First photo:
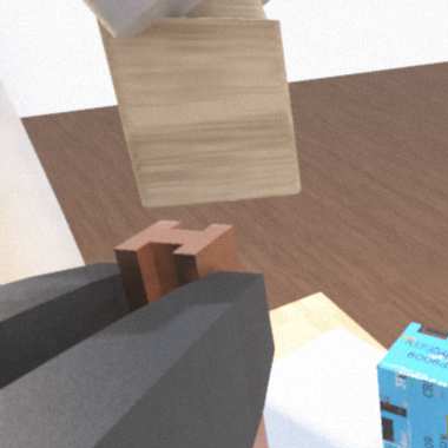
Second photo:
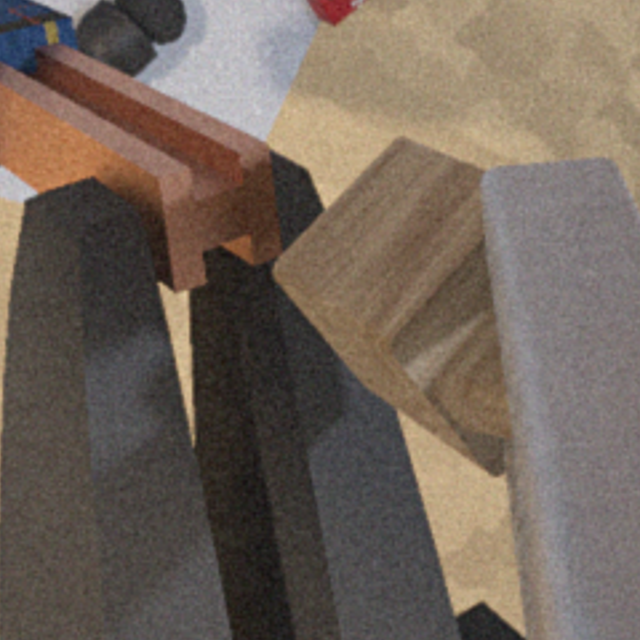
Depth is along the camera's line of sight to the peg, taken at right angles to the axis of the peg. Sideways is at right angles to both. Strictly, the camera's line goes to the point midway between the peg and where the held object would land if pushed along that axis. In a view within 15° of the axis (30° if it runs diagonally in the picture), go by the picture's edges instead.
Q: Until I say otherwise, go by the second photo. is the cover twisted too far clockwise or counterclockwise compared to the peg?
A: counterclockwise
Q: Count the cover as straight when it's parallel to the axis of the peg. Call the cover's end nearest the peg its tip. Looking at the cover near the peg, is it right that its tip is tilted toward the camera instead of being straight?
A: No
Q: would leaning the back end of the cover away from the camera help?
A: yes
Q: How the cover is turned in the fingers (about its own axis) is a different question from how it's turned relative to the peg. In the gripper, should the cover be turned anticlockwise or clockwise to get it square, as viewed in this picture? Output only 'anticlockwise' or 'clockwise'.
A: clockwise
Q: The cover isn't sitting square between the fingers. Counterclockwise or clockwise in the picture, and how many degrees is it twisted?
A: Counterclockwise, 29.4°
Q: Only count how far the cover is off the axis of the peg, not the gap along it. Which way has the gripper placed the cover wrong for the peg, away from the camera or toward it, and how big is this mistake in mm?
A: Away from the camera, 13 mm.
